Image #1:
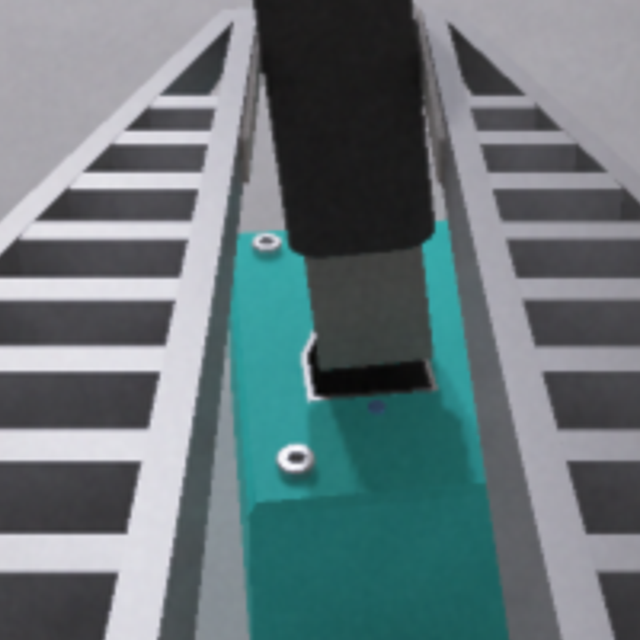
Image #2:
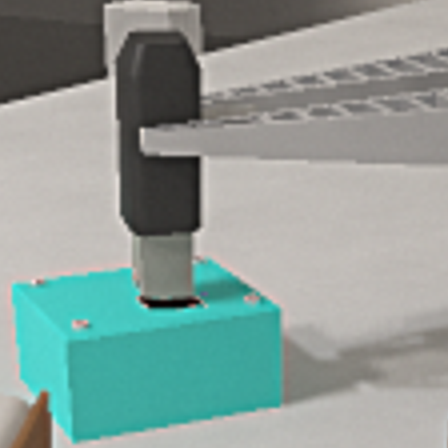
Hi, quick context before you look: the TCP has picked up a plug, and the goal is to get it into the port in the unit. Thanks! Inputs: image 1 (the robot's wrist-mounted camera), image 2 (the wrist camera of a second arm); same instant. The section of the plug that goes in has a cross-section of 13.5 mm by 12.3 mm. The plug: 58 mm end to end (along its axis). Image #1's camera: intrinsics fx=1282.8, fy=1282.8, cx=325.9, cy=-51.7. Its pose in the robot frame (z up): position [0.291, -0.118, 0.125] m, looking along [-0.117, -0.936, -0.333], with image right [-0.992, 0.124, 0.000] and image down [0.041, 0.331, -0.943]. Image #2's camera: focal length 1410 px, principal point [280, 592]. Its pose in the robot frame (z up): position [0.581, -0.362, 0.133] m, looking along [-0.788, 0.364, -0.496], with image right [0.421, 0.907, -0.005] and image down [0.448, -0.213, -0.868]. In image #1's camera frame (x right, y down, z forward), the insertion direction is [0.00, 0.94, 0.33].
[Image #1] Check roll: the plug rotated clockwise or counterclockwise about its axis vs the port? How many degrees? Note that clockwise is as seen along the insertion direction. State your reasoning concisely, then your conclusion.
Across its tip, its midline runs from [320, 339] to [430, 328]
Matched to the port, that would run from [320, 343] to [429, 324]
So it's rolled about 7° clockwise
Answer: 7 degrees clockwise

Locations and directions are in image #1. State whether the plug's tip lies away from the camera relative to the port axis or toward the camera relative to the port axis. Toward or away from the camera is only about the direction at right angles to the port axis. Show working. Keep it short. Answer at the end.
Image #1: tip at [375, 333], port at [365, 358]
Image #2: tip at [162, 288], port at [168, 300]
Let g be the gap along the axis, d the offset away from image #1's camera, and s the offset to the right in image #1
s ≈ 1.2 mm
In image #1 it looks 2.9 mm out along the axis: 0.8 g + 0.6 d = 2.9
In image #2 it looks -1.4 mm across the axis (right is positive): -0.98 d - 0.19 s = -1.4
Solving: g = 2.7 mm, d = 1.2 mm
Answer: Away

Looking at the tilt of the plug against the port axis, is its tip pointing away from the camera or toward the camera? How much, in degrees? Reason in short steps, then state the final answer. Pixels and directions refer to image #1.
If it were straight, the plug would be seen about 54° from end-on
It's seen about 54° from end-on
Its top leans 54 - 54 = 0°
Answer: 0 degrees

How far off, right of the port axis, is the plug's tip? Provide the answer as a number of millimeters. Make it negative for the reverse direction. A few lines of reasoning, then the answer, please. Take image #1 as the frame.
Tip at [375, 333], port at [365, 358]
Gap along the axis ≈ 2.7 mm
Pushed straight in, it lands at [374, 352]
Its miss has a component of 9.7 px right
Scale that way ≈ 8.19 px/mm
Offset = 9.7 / 8.19 = 1.2 mm
Answer: 1.2

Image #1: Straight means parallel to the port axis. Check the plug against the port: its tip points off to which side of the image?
Right

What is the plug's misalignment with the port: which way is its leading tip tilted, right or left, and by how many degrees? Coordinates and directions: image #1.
Right, 7 degrees
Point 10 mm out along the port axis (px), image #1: [365, 288]
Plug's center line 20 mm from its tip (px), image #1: [357, 190]
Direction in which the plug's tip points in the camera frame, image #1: [0.11, 0.94, 0.33]
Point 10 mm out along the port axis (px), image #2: [167, 259]
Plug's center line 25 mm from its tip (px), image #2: [160, 186]
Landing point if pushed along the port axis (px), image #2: [163, 299]

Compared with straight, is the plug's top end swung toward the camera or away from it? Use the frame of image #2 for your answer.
The top end is swung toward the camera.

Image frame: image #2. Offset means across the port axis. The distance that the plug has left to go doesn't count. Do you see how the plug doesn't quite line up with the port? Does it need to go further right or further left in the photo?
It needs to go further right.
